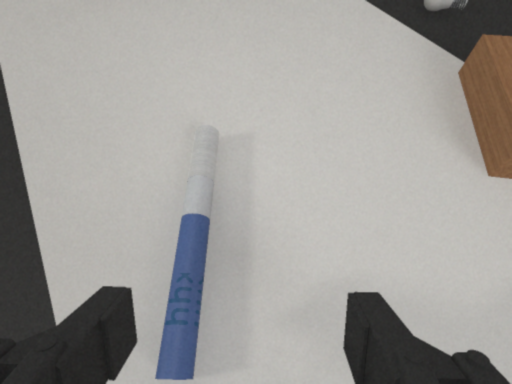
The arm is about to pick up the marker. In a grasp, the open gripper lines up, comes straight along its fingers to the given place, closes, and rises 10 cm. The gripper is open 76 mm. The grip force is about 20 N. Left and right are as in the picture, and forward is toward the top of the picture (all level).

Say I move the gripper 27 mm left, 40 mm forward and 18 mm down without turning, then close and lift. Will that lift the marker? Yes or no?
No
